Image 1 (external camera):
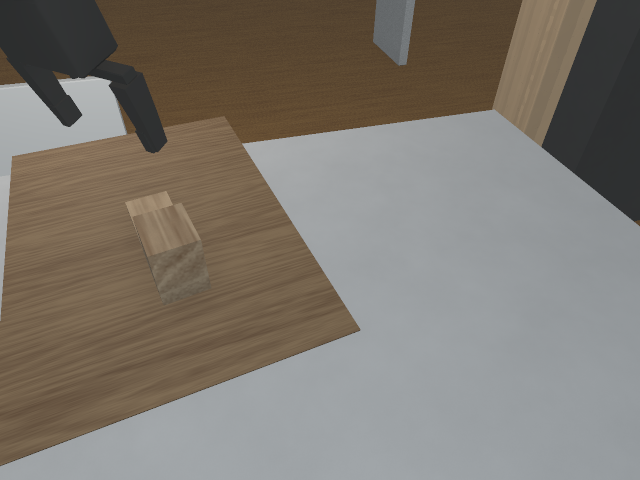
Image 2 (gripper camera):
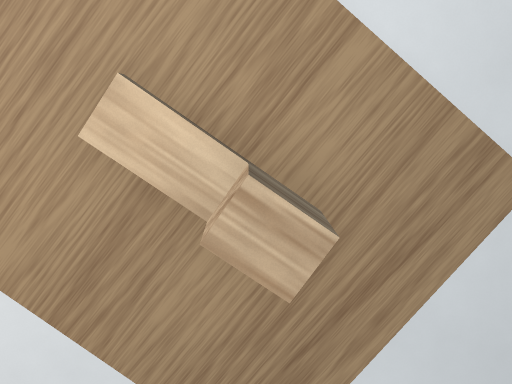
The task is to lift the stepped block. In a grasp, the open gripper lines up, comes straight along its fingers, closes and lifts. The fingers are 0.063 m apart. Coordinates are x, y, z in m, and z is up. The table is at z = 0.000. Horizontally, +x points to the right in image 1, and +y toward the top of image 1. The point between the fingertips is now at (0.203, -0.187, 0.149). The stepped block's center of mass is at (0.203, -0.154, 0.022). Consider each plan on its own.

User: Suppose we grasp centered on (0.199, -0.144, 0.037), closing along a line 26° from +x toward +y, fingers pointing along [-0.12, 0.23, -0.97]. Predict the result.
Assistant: It's held firmly, and lifts cleanly.

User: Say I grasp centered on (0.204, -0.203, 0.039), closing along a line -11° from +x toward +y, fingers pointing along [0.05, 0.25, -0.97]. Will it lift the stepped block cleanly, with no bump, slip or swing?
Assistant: No

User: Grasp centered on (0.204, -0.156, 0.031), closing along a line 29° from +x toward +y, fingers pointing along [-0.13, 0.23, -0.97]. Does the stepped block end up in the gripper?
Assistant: Yes.

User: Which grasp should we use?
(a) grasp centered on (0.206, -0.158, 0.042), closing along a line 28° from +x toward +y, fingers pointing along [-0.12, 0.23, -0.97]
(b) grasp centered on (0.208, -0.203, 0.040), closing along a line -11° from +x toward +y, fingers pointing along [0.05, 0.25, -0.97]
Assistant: (a)

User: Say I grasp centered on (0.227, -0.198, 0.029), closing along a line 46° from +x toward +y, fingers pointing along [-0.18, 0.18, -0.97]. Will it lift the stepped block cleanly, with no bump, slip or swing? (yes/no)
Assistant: no

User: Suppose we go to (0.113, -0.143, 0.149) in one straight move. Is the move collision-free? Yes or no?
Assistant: Yes

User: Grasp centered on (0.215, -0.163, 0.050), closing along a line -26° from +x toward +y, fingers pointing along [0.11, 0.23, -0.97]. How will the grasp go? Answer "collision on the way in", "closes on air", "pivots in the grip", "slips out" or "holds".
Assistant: collision on the way in

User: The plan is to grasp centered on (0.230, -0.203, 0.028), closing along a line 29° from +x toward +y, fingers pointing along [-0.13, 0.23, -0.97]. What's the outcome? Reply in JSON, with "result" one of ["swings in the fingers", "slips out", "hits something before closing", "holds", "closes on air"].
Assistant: {"result": "closes on air"}

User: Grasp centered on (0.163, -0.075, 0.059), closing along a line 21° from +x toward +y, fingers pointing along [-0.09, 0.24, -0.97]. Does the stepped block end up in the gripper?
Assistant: No

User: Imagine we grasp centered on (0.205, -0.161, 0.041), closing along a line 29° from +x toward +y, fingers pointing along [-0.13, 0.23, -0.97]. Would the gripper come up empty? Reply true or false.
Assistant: false

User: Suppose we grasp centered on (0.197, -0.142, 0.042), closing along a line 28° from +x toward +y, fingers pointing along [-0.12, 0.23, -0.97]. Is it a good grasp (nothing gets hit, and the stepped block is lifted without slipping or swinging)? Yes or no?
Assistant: Yes

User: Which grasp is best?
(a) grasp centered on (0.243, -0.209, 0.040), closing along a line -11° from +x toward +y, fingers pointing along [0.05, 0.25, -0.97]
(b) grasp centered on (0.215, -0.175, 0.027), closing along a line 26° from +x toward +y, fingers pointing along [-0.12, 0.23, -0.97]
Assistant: (b)

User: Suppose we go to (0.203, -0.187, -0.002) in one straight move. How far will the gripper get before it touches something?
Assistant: About 0.141 m

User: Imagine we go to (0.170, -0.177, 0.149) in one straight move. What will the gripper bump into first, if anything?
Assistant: Nothing
